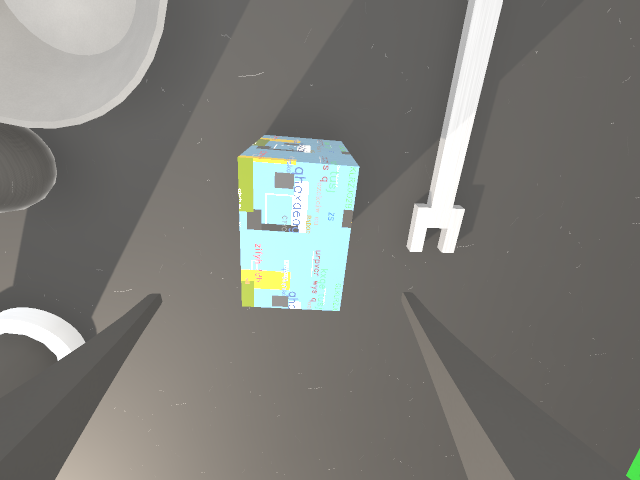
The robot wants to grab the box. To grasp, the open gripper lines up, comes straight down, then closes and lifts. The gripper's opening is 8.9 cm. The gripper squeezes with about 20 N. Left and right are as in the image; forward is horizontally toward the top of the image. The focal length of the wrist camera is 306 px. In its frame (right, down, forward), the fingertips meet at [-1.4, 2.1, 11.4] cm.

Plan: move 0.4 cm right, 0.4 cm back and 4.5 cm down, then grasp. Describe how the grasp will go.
The fingers miss it, and close on air.
